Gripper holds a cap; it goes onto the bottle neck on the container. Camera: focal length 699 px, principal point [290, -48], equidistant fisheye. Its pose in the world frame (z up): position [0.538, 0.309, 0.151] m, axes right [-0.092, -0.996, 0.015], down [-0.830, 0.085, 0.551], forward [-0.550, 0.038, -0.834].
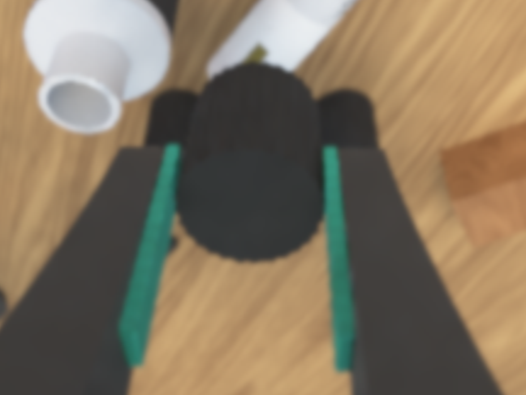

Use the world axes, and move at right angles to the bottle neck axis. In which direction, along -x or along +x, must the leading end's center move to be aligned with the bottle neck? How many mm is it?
0 mm
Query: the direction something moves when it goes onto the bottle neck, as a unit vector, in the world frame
[0.00, 0.00, -1.00]
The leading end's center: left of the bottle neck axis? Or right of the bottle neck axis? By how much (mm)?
29 mm right
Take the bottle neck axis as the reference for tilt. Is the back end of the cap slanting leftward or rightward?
It slants leftward.
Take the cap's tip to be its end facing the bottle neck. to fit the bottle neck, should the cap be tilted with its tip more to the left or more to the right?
left
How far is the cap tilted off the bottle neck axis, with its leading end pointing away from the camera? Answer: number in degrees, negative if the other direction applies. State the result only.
15
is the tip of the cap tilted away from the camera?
yes
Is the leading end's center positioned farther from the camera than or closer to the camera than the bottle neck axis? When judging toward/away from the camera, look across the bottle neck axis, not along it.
closer
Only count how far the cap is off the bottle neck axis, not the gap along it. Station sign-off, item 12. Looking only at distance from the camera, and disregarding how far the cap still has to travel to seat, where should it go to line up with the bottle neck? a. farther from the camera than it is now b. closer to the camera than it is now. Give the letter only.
a
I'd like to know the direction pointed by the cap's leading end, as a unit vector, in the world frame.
[-0.26, 0.01, -0.96]
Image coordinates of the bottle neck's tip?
[78, 105]
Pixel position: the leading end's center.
[256, 115]
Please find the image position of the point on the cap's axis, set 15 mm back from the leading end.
[252, 171]
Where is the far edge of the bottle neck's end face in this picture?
[77, 132]
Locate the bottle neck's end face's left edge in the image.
[38, 97]
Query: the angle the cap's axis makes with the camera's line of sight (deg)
32
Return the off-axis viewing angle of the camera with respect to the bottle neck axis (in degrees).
48
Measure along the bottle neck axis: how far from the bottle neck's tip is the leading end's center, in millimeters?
5 mm
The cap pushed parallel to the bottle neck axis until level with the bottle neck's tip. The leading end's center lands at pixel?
[257, 94]
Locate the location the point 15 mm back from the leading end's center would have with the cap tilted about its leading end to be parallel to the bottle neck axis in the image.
[254, 191]
